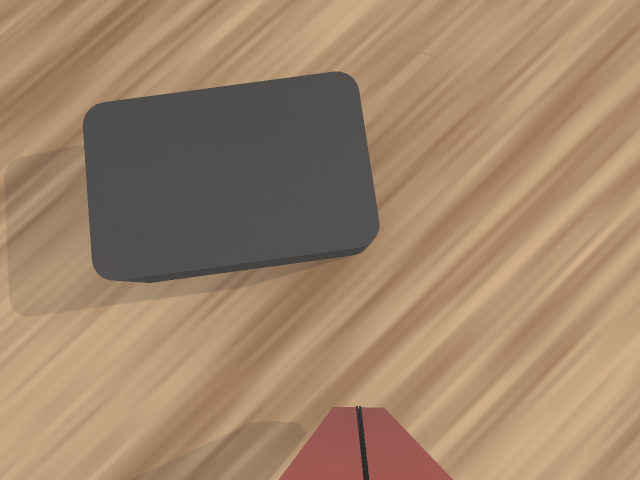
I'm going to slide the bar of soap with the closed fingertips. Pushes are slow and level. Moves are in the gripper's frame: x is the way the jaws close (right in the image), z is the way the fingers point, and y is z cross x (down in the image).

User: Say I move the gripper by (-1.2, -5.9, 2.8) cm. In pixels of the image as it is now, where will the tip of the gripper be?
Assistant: (318, 195)

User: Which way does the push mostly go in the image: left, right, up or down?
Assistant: up

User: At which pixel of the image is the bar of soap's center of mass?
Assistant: (236, 183)

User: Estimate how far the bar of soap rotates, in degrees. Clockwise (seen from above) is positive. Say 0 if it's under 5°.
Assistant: -18

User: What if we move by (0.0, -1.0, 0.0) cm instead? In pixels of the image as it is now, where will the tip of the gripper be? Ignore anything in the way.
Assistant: (359, 384)

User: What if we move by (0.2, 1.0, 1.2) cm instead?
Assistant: (359, 411)
